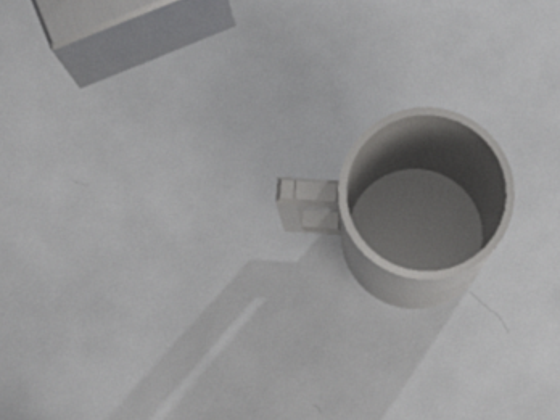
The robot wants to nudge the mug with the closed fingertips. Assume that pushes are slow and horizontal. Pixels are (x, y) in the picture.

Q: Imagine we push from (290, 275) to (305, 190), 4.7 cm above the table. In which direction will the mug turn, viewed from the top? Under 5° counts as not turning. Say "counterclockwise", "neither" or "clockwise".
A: clockwise
